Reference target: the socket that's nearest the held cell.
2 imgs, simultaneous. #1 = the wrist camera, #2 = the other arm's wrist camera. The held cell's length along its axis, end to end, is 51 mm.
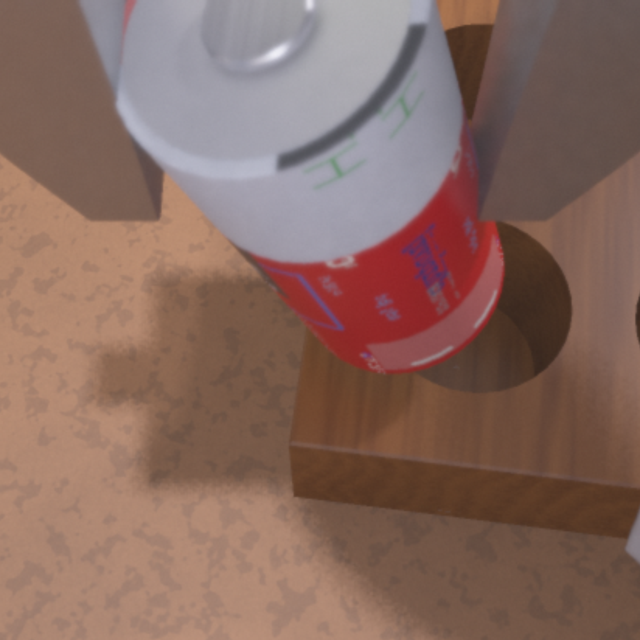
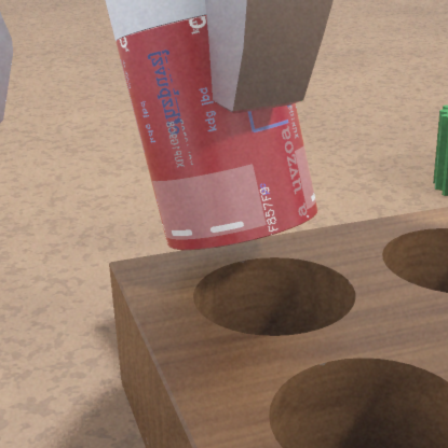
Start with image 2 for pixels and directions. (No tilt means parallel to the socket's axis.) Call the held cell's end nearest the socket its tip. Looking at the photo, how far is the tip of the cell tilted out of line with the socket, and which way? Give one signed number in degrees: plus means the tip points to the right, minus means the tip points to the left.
12°

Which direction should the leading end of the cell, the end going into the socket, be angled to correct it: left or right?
left

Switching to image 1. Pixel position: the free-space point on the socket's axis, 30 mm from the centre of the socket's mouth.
x=518, y=169

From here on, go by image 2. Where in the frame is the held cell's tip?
x=243, y=228

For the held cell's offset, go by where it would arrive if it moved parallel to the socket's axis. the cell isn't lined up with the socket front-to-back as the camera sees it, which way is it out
back, away from the camera

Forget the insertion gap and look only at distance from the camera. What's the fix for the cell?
Move it toward the camera.

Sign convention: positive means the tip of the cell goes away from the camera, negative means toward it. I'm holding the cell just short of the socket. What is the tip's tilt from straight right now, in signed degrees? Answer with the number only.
-13

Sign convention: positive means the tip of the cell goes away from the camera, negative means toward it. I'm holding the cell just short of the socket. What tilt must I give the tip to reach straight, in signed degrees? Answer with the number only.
13

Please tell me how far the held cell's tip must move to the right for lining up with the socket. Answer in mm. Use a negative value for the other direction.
5.1

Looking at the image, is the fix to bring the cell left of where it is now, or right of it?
The fix is to bring it right.

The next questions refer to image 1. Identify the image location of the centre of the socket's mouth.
x=473, y=300

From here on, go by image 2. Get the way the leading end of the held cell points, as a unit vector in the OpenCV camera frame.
[0.21, 0.95, 0.22]

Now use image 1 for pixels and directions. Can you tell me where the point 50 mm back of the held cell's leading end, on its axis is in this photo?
x=260, y=22

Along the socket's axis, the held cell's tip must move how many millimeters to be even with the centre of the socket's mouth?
7.6 mm

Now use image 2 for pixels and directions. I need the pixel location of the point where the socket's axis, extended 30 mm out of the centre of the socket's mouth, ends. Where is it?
x=273, y=114

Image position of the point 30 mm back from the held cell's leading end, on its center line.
x=201, y=50

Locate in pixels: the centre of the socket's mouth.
x=274, y=293

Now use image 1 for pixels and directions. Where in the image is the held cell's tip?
x=400, y=276

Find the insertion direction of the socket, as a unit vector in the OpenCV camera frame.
[0.00, 0.38, 0.92]

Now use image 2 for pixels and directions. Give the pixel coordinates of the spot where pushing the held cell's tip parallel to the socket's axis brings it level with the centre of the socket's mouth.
x=243, y=268

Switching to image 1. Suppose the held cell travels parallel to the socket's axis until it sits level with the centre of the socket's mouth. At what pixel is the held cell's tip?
x=395, y=303
